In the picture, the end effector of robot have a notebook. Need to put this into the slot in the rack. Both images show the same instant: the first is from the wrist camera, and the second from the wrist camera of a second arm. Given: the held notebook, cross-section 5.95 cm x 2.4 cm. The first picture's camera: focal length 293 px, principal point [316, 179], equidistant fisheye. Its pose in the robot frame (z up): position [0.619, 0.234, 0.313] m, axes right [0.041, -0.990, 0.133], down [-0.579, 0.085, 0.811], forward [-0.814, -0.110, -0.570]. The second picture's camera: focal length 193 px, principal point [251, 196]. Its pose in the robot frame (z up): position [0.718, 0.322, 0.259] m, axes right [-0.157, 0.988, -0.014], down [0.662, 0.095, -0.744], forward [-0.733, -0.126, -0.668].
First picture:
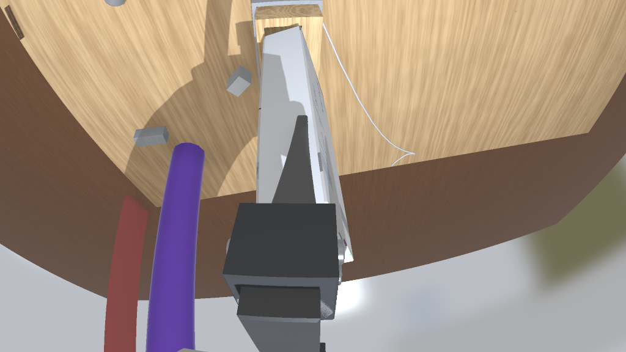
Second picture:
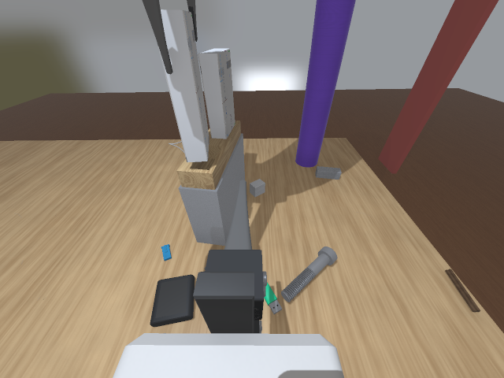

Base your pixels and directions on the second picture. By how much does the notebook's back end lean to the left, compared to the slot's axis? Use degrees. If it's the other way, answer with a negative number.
-1
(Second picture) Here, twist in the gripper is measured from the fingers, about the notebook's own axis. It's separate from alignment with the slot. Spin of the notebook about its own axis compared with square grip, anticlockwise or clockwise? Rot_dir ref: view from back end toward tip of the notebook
Anticlockwise
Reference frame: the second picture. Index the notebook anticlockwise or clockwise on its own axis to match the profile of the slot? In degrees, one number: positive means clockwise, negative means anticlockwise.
17
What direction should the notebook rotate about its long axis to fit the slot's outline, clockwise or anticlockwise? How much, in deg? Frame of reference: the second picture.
Clockwise, 17 deg
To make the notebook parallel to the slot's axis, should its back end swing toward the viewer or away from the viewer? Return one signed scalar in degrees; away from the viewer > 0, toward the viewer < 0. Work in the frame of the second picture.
1
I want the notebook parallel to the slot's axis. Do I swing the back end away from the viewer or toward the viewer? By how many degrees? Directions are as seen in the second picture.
Away, 1 deg
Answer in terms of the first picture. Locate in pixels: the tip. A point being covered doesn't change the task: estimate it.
[295, 67]
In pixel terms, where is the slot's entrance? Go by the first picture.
[284, 63]
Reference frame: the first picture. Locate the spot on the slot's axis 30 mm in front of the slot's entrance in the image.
[286, 88]
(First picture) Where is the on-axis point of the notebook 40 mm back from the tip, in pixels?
[299, 104]
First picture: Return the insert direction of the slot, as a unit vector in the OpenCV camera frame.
[-0.13, -0.81, 0.57]
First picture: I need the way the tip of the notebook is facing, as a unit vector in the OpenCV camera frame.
[-0.10, -0.81, 0.58]
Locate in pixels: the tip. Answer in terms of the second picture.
[199, 149]
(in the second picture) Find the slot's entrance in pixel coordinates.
[207, 156]
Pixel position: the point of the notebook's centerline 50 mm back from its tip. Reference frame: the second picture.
[191, 107]
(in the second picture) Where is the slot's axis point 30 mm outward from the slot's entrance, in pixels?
[203, 134]
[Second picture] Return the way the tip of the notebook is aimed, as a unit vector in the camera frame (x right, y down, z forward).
[-0.01, 0.73, 0.68]
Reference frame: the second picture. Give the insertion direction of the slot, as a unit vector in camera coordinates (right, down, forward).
[0.01, 0.74, 0.67]
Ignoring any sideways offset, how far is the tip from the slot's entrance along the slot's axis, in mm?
12.3 mm
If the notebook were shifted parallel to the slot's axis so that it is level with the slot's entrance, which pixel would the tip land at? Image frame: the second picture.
[200, 157]
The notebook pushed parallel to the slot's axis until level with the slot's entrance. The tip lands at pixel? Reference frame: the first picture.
[294, 58]
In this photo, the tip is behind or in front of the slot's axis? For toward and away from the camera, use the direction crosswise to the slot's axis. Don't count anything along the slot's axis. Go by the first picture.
In front
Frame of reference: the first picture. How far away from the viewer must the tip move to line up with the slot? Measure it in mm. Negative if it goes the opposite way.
3.3
